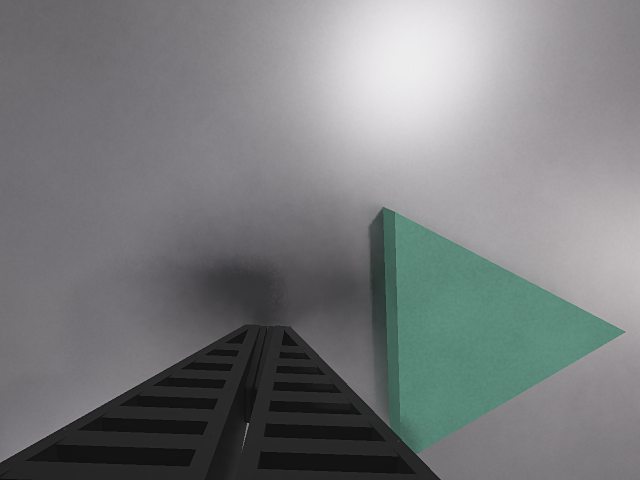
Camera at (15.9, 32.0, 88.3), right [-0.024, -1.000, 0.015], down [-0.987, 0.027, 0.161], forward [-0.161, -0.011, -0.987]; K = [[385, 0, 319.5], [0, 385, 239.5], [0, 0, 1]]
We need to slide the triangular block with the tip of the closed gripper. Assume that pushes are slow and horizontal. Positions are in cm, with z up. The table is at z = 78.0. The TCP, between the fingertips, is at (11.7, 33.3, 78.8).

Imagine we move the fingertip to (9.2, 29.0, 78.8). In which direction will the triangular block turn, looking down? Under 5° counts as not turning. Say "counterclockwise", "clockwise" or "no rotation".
counterclockwise

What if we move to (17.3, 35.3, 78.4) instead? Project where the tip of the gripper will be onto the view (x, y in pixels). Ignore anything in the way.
(178, 120)

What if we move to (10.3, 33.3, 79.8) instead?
(265, 410)

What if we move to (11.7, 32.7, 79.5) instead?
(288, 350)
